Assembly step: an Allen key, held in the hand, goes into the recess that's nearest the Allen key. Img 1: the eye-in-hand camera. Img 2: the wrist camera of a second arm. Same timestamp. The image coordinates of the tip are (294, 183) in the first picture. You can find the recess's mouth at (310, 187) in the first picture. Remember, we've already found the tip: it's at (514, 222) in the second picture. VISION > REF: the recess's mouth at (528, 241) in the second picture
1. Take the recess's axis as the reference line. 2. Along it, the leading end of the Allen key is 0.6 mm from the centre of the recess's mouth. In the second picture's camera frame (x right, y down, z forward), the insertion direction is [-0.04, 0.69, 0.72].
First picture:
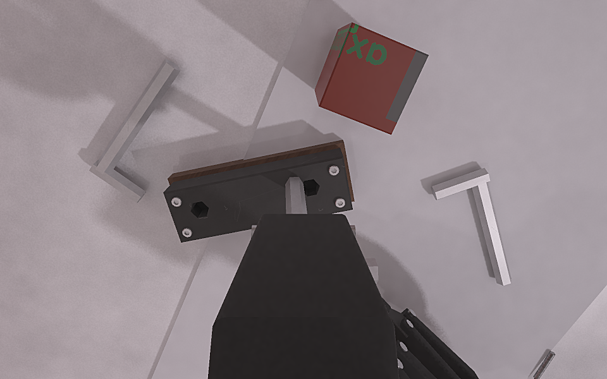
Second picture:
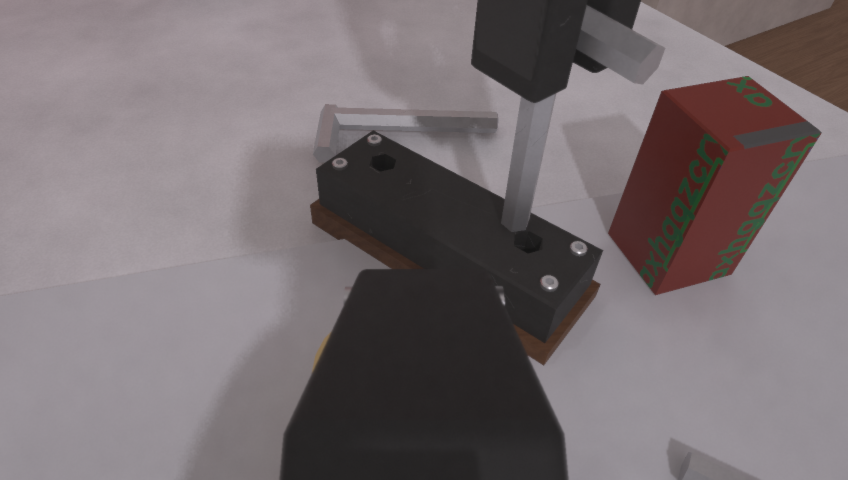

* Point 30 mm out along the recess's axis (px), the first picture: (311, 213)
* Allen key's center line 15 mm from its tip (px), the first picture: (295, 198)
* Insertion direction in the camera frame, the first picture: [0.00, -0.34, 0.94]
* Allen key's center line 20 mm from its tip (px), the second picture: (523, 174)
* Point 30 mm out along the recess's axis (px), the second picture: (548, 159)
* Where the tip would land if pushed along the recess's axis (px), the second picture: (514, 223)
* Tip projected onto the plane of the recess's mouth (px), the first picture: (294, 183)
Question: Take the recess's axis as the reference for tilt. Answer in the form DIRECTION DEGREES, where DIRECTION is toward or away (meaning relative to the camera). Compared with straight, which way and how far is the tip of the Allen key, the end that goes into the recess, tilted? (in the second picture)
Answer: away 6
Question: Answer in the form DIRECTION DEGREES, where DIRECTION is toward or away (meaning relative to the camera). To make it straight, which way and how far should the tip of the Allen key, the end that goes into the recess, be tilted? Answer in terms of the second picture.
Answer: toward 6
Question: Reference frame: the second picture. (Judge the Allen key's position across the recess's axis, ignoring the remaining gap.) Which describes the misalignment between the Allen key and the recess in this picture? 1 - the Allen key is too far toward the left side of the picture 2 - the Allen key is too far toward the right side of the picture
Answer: 1
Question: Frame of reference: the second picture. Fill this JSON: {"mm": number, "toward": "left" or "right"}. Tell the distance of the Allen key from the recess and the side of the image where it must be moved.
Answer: {"mm": 5, "toward": "right"}
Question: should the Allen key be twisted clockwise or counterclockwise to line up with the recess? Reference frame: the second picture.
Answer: counterclockwise
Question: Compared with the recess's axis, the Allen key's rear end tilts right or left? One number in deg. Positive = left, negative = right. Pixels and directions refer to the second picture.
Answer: 1
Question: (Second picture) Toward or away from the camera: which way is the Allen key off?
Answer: Away from the camera
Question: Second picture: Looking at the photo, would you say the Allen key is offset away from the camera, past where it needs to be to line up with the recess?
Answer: Yes
